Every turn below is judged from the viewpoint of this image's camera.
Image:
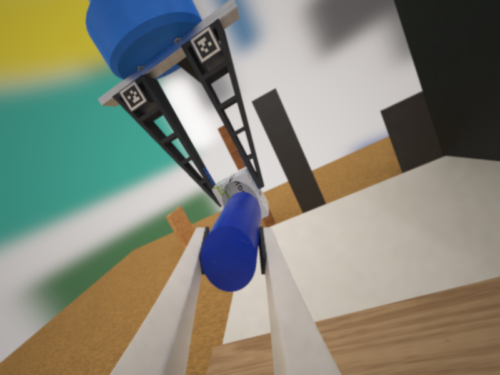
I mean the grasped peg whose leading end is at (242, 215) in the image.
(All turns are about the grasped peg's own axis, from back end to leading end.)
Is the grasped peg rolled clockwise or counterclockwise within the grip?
Clockwise
